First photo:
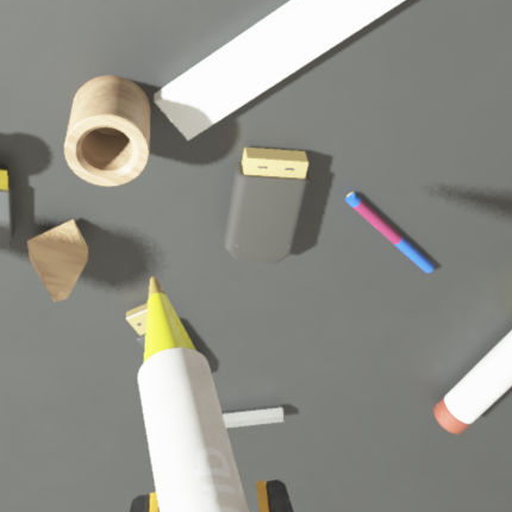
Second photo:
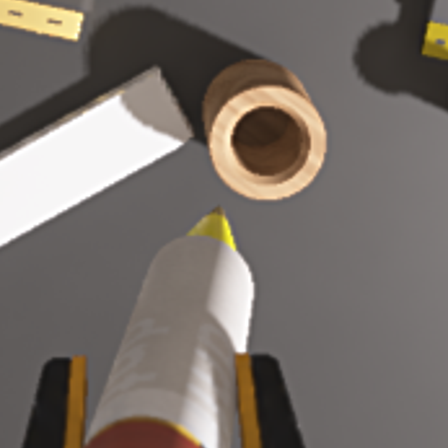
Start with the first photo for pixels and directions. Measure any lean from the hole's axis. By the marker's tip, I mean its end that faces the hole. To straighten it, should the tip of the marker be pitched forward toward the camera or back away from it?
The tip should be pitched forward toward the camera.

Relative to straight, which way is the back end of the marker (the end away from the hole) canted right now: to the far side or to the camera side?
Camera side

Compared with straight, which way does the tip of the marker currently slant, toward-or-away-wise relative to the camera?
Away from the camera

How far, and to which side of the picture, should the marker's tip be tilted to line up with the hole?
9° to the right

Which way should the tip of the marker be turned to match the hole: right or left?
Right

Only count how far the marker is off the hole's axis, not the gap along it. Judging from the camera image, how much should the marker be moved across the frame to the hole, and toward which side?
15.9 mm toward the left

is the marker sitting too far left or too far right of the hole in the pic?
too far right

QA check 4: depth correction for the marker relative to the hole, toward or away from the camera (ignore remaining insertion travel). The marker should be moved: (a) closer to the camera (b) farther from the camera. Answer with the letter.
a

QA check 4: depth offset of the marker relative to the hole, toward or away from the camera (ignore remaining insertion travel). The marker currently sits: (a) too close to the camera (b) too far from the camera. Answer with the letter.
b

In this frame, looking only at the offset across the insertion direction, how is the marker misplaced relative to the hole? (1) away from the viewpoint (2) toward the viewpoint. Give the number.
1
